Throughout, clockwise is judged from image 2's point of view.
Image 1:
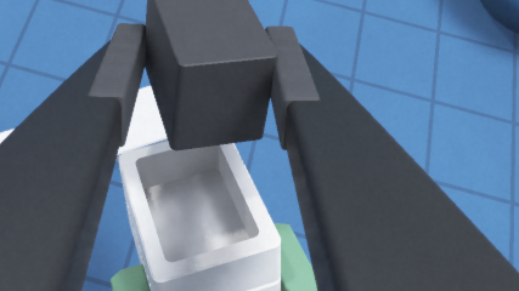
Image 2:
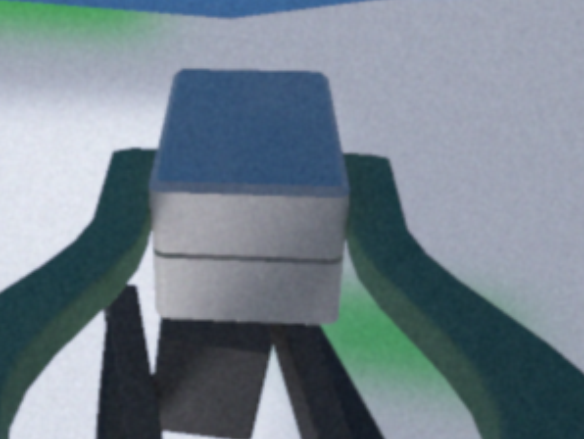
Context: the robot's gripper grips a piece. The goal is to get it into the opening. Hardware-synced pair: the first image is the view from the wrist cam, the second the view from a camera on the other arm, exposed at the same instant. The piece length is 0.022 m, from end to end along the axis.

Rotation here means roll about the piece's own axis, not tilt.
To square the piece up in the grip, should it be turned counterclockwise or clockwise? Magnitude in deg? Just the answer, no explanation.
counterclockwise, 16.0°

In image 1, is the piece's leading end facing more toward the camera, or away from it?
away
